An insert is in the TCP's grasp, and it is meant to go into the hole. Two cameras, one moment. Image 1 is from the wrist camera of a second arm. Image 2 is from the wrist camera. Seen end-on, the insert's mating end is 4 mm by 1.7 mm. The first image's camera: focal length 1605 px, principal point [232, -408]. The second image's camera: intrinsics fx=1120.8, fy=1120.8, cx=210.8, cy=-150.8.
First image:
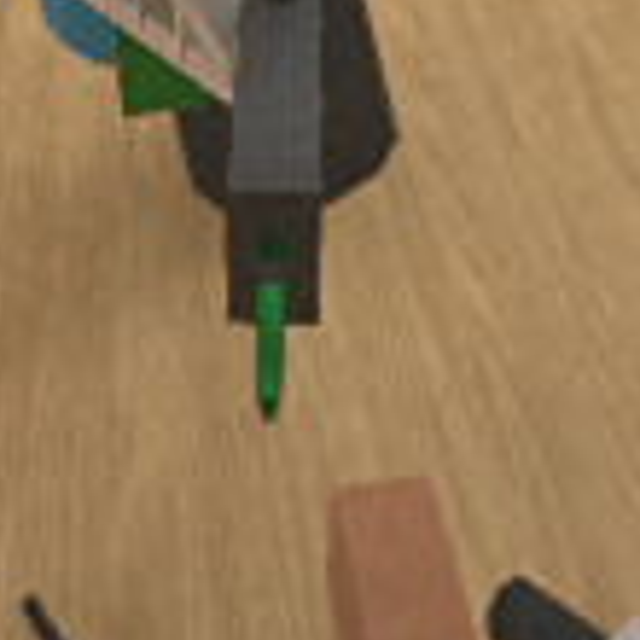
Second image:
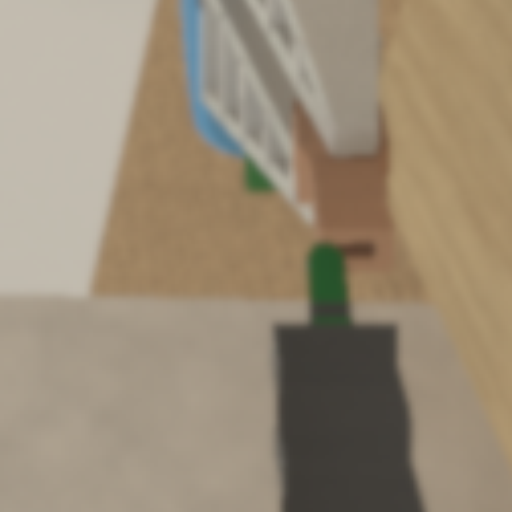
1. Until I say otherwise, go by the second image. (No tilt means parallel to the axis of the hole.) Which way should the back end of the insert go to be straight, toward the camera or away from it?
Toward the camera, by 11°.
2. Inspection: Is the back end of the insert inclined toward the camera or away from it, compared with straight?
The back end is inclined 11° away from the camera.
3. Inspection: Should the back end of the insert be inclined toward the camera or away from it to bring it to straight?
The back end should be inclined 11° toward the camera.
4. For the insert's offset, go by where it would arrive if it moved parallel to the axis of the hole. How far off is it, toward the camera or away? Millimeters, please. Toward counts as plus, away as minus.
+6 mm
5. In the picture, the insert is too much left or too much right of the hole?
Too much left
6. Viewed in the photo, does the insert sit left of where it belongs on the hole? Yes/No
Yes
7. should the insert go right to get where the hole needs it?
yes
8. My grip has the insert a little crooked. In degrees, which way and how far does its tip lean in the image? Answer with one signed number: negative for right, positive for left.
-2°
